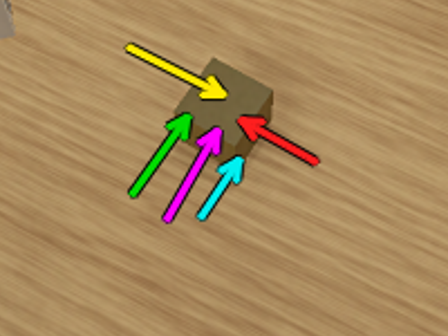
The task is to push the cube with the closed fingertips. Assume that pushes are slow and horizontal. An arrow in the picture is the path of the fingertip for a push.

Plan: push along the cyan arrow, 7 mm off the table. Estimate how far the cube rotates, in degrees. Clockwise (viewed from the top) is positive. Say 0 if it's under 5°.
-30
